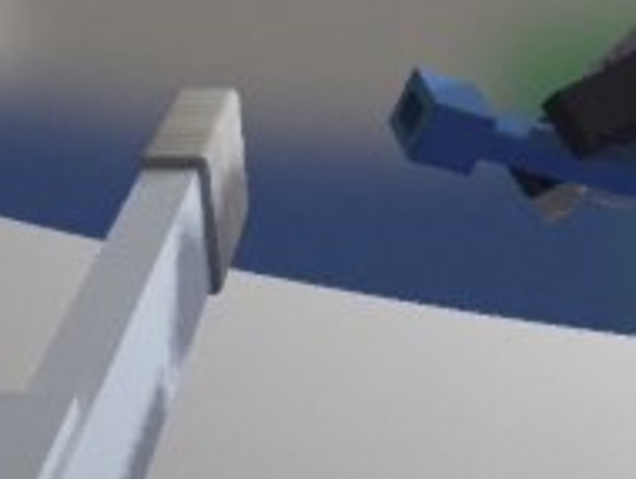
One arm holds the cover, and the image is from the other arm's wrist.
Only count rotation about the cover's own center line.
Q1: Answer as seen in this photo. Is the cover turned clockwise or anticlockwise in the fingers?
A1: anticlockwise
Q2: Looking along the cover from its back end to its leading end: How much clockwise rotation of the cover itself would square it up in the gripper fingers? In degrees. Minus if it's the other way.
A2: -31
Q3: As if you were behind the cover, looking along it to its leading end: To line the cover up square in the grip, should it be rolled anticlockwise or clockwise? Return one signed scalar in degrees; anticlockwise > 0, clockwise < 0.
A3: +31
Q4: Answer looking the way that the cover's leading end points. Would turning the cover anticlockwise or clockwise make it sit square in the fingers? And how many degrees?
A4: 31° anticlockwise
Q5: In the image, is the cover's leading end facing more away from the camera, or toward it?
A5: toward
